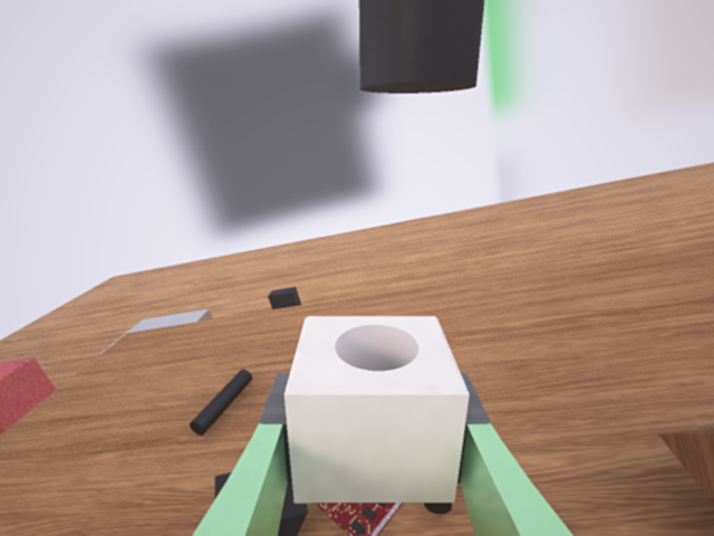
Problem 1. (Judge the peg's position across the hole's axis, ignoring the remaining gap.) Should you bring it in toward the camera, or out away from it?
Out away from it

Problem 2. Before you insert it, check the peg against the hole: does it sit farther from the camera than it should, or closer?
Closer

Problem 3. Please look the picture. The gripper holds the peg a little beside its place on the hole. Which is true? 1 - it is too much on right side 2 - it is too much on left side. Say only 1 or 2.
1
